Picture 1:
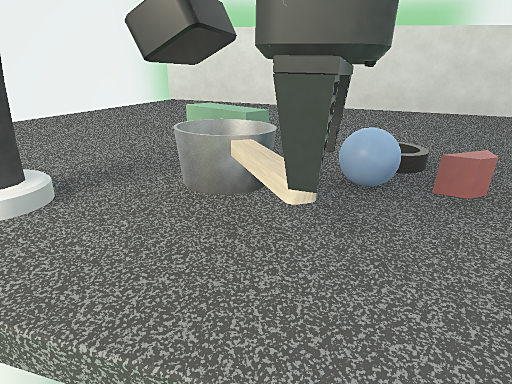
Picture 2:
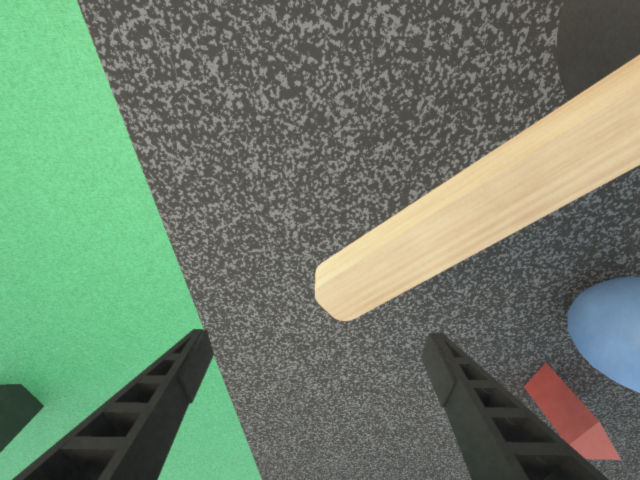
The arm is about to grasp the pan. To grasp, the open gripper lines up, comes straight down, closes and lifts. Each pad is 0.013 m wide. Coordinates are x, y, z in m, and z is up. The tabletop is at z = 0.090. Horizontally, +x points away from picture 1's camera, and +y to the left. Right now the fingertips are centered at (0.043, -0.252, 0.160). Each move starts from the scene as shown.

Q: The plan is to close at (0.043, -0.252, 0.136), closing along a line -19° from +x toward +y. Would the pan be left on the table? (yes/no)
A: yes

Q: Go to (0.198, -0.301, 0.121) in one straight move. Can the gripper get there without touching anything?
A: No.

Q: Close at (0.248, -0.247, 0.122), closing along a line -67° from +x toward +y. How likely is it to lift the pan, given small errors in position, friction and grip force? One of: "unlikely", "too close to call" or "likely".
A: likely

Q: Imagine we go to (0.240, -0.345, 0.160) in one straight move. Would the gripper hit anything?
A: No

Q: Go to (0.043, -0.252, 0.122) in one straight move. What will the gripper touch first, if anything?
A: Nothing
